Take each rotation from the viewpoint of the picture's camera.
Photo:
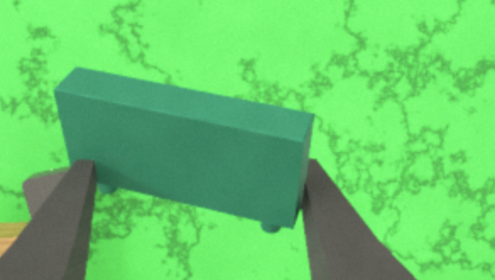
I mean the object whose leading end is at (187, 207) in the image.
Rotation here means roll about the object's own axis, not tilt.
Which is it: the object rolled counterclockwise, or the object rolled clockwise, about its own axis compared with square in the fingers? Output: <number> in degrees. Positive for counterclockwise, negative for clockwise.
-21
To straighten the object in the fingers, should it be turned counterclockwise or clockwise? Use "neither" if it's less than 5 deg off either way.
Counterclockwise
